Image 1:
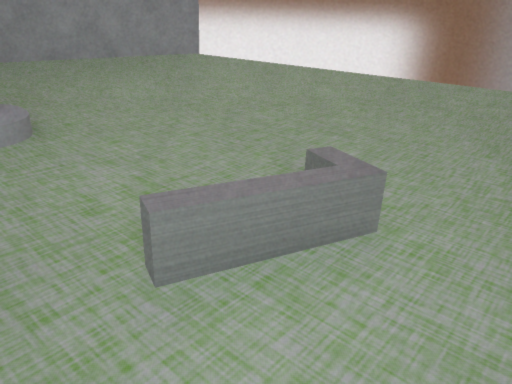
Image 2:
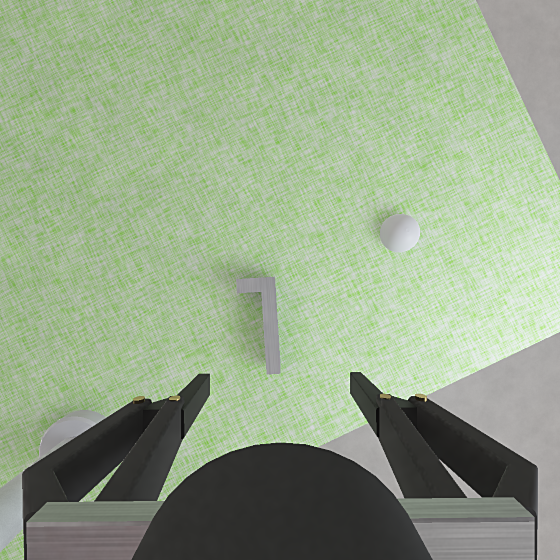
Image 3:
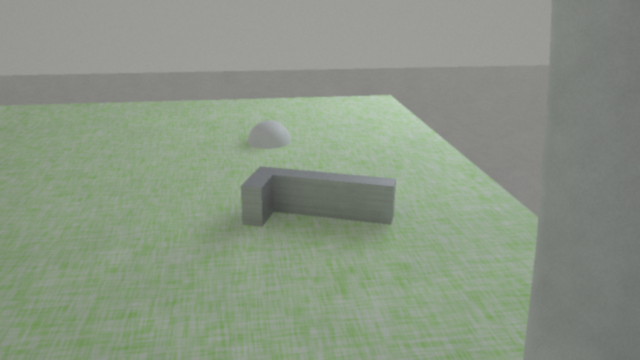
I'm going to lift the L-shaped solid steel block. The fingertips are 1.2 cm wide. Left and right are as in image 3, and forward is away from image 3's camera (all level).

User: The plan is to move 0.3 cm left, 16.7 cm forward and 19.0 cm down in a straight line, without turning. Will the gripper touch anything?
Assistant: No.
